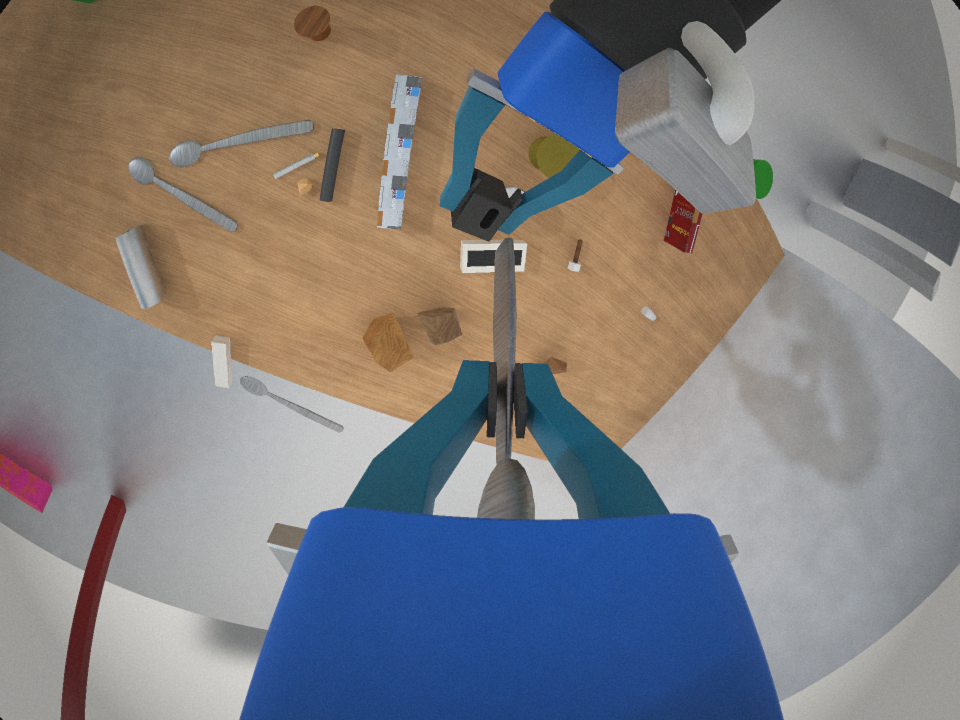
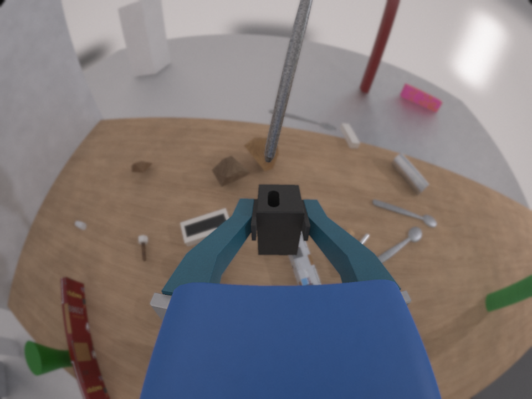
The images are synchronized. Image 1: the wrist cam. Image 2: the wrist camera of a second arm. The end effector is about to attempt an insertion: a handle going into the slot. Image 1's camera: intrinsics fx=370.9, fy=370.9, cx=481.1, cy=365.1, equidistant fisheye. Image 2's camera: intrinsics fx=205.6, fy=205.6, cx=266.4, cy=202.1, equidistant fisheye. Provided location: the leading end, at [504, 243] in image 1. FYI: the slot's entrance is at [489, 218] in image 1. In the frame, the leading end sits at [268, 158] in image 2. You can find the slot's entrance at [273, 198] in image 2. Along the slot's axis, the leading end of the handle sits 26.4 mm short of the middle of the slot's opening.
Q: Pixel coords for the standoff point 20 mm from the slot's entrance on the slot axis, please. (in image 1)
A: [494, 238]
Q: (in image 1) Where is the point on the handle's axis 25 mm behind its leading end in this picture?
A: [504, 270]
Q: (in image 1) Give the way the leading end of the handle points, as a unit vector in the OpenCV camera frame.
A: [0.04, -0.76, 0.65]
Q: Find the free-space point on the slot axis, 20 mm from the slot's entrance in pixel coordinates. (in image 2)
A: [274, 167]
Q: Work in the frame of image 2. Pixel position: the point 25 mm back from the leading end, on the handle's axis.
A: [279, 108]
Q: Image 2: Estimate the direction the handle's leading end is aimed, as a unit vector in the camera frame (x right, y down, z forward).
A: [-0.19, 0.75, 0.63]
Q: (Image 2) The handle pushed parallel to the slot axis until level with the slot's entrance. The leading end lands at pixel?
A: [267, 201]
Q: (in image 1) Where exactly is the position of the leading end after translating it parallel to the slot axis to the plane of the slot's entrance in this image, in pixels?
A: [496, 216]
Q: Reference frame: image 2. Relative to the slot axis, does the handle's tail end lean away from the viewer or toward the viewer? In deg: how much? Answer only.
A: 0.7° toward
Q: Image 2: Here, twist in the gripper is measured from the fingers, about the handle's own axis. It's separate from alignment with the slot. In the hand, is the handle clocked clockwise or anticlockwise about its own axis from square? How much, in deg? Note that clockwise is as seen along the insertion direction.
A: 30.6° clockwise
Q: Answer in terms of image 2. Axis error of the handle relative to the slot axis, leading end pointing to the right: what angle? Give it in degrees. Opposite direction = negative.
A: -10.8
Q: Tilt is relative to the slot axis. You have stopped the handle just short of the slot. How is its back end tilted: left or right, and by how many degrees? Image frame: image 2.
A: Right, 10.8°
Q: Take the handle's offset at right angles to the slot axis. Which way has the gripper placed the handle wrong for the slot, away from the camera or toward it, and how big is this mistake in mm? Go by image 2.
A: Toward the camera, 3.2 mm.
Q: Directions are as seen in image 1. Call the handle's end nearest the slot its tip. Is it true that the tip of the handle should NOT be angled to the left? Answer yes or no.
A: no
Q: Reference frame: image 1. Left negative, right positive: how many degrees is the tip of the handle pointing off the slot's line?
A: 7.2°
